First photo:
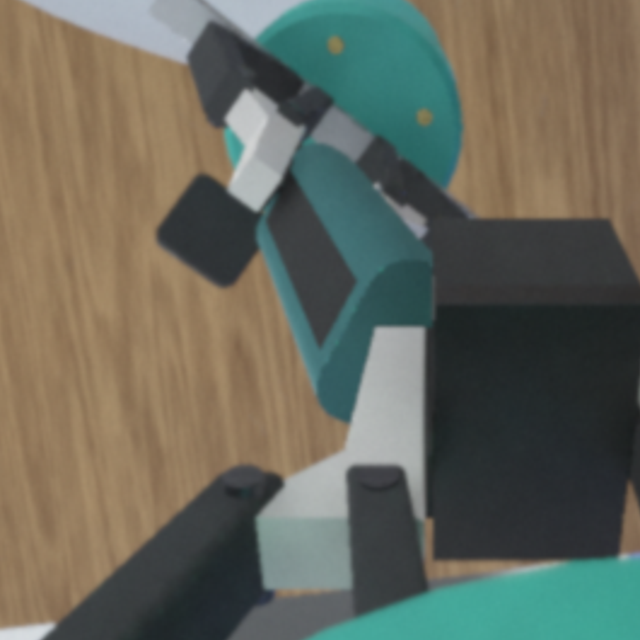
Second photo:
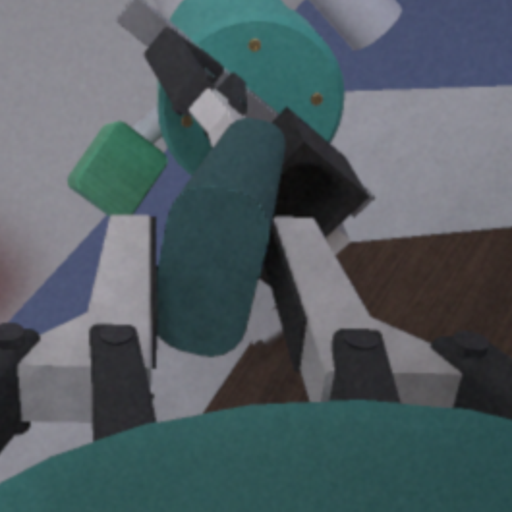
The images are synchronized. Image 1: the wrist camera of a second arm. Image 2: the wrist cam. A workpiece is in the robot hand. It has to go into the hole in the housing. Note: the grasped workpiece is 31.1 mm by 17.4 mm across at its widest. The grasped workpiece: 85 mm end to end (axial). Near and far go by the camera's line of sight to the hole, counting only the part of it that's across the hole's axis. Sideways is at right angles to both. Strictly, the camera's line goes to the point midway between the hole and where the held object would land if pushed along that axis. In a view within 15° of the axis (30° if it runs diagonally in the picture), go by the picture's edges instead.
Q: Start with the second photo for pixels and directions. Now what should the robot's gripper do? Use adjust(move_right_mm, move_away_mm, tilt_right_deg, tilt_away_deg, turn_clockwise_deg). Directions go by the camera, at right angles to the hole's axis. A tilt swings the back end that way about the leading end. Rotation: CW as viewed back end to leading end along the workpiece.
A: adjust(7.0, 19.6, 7, 15, 31)
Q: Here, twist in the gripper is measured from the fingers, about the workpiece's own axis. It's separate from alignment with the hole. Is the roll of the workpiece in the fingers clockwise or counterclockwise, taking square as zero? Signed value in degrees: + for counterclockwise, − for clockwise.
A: -8.8
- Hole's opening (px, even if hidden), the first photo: (515, 338)
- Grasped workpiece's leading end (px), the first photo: (389, 347)
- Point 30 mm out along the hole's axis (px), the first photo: (502, 268)
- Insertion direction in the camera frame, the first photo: [0.00, 0.48, -0.88]
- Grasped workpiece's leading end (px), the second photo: (246, 174)
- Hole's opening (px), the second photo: (287, 219)
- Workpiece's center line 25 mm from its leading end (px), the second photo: (238, 195)
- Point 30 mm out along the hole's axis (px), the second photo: (305, 271)
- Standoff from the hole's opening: 4.4 mm
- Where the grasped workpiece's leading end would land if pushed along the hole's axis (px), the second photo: (244, 168)
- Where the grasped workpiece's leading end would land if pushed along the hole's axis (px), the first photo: (388, 359)
